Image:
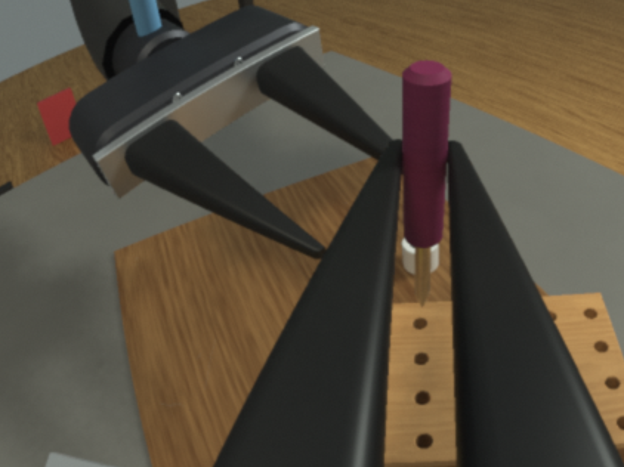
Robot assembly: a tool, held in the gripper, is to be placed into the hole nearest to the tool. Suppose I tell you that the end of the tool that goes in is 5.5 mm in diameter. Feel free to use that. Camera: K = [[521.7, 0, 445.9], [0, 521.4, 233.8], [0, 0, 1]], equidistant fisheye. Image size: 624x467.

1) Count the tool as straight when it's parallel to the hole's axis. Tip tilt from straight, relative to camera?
4° away from the camera.
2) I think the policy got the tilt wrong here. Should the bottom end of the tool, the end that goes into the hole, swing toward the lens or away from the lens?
toward
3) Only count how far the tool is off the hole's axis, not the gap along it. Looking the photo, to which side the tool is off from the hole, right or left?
Right
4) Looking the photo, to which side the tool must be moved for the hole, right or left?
Left
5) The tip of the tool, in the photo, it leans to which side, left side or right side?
left
